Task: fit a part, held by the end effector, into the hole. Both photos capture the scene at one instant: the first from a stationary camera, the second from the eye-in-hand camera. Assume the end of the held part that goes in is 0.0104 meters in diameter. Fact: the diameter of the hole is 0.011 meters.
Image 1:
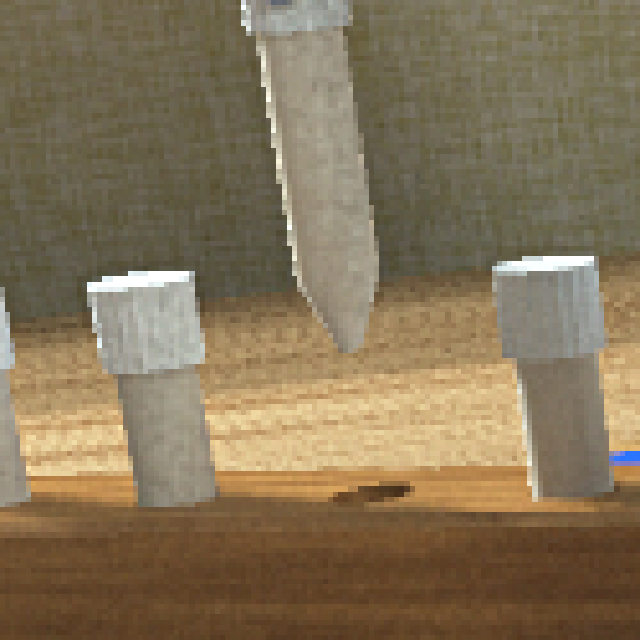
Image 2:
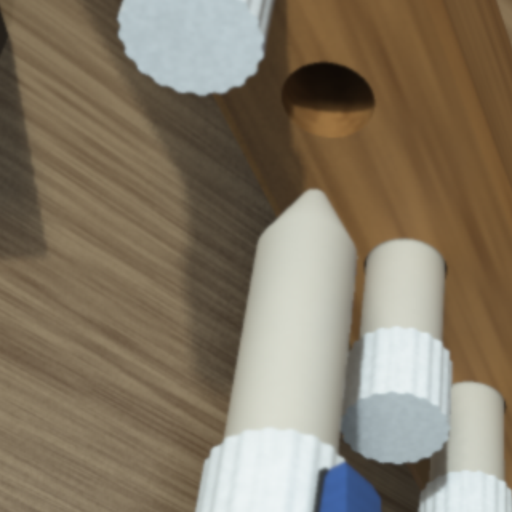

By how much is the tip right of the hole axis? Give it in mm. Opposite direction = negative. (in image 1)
0.0
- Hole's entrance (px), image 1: (372, 493)
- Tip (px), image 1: (350, 351)
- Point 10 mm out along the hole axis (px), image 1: (360, 416)
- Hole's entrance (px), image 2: (328, 100)
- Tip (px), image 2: (314, 198)
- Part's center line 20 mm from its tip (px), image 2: (297, 324)
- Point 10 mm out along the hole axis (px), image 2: (321, 151)
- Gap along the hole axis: 18.4 mm
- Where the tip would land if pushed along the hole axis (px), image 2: (328, 100)
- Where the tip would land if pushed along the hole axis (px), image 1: (372, 493)
